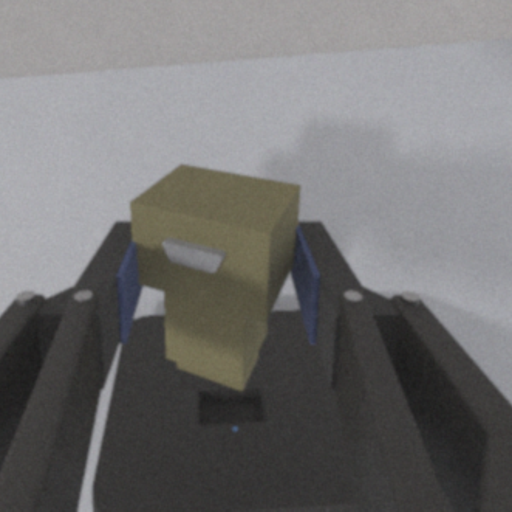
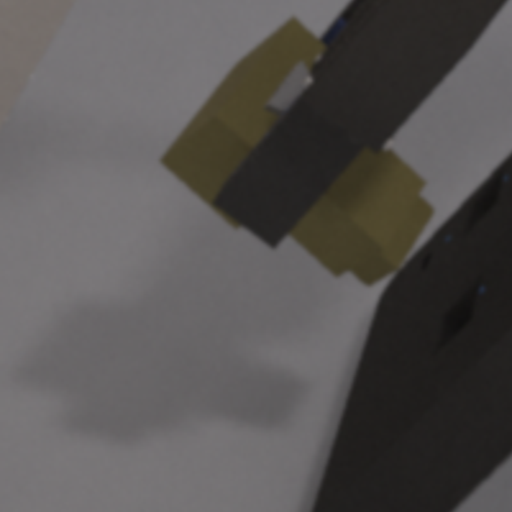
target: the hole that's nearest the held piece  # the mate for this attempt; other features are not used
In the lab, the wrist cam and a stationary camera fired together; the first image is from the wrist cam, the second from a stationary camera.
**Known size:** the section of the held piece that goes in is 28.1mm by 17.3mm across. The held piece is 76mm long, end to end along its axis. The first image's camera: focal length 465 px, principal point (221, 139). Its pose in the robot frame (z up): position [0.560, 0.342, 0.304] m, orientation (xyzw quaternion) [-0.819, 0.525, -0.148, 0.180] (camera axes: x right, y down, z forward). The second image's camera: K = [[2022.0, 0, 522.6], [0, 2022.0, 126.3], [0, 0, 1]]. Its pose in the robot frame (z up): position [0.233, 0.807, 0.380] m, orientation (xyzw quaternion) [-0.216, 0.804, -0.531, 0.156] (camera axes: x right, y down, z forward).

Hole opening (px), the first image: (232, 403)
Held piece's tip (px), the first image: (218, 364)
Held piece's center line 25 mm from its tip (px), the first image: (218, 312)
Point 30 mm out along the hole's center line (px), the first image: (233, 345)
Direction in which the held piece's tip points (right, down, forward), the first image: [-0.01, 0.94, 0.33]
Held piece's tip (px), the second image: (402, 249)
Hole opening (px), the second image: (456, 316)
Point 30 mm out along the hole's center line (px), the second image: (385, 259)
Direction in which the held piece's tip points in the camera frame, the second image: [0.71, 0.67, 0.22]
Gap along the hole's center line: 30 mm
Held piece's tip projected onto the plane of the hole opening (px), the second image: (474, 306)
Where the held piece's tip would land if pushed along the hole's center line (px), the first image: (217, 424)
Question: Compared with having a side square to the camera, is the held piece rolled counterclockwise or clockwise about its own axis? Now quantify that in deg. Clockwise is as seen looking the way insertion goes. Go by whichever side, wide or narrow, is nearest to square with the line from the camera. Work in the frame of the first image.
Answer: 23.5° clockwise
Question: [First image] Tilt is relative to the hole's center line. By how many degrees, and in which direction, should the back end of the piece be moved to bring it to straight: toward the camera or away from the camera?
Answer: 4.4°, away from the camera
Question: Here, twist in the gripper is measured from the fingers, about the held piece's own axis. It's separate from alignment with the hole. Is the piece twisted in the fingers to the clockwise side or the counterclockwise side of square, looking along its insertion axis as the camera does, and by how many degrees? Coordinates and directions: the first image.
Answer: the clockwise side, 23.6 degrees
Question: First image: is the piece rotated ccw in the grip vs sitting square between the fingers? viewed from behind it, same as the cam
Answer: no
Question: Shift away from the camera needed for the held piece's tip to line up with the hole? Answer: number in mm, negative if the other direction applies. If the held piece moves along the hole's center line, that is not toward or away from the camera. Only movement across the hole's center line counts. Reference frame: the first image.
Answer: 11
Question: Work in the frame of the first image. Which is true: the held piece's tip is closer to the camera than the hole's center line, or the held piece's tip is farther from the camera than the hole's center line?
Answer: Closer
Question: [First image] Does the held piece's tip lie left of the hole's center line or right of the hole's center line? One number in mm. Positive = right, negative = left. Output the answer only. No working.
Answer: -6
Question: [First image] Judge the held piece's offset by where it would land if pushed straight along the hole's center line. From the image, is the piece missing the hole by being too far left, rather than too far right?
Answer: Yes
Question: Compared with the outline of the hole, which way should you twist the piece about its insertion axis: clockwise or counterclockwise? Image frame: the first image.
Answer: Twist it counterclockwise.
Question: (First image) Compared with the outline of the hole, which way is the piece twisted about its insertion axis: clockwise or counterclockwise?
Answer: It's twisted clockwise.
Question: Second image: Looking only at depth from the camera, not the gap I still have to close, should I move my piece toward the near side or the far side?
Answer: Toward the far side.
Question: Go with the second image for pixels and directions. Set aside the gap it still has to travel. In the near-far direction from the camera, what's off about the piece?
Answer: It's too near the camera.
